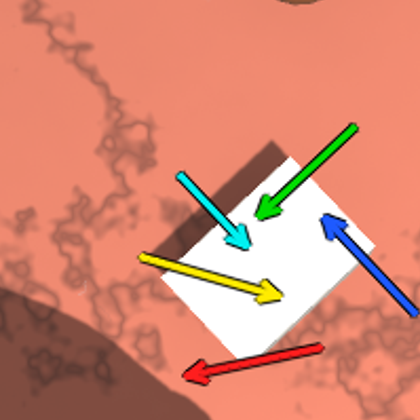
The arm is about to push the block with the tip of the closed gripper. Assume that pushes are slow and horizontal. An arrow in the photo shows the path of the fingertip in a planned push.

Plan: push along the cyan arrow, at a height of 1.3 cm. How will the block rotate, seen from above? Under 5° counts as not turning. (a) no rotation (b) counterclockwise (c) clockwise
a
